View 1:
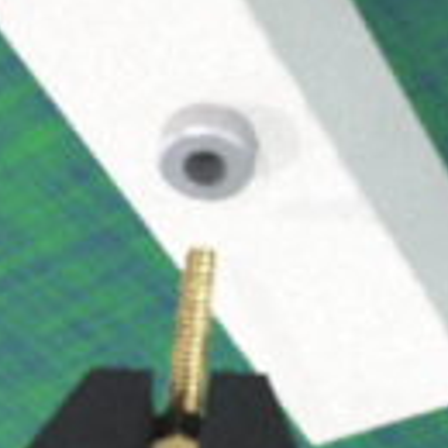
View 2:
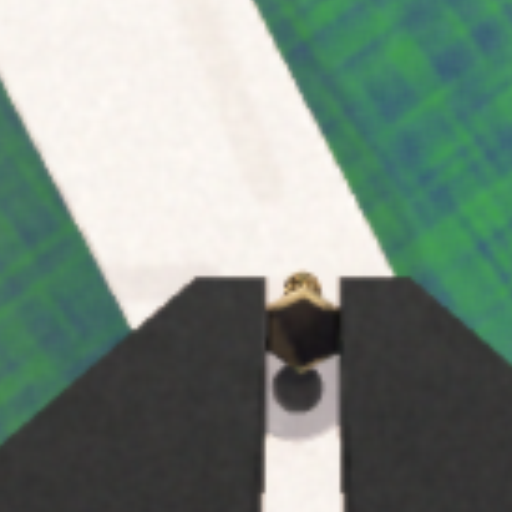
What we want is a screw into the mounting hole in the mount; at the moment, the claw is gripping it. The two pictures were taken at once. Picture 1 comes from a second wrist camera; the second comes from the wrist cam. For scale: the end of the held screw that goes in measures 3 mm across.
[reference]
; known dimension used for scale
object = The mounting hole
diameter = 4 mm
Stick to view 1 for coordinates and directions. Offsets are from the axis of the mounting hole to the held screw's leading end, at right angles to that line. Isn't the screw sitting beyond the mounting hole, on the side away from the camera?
Yes
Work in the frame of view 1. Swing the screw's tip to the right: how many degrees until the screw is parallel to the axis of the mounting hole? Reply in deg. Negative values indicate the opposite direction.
0
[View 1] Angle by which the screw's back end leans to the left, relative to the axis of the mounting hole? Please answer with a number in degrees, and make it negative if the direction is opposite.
0
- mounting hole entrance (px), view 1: (205, 168)
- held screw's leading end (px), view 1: (201, 254)
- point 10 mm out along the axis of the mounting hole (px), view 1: (196, 245)
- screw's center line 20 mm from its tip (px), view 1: (182, 419)
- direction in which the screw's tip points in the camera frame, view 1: [-0.01, -0.73, 0.68]
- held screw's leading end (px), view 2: (302, 289)
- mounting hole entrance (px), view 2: (297, 387)
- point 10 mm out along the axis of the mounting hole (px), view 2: (297, 410)
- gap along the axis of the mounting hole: 3 mm
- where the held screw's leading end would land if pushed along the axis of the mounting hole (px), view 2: (302, 285)
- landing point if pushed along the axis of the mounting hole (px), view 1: (203, 234)
